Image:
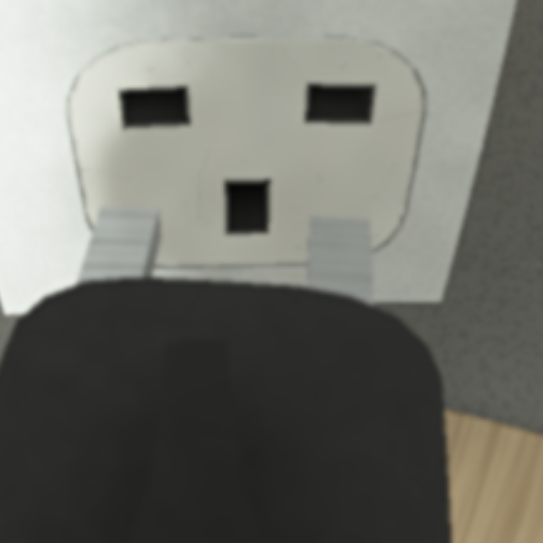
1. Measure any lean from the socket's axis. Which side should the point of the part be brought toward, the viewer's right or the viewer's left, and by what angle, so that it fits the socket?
The viewer's left, 7°

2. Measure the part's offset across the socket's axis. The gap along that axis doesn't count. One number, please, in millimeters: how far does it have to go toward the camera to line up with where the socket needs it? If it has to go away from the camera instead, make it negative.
+2.3 mm

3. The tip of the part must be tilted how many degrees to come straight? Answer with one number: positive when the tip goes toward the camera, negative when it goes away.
+4°

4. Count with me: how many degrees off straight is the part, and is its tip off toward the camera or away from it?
4 degrees, away from the camera.

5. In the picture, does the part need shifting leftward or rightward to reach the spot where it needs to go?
It needs shifting rightward.
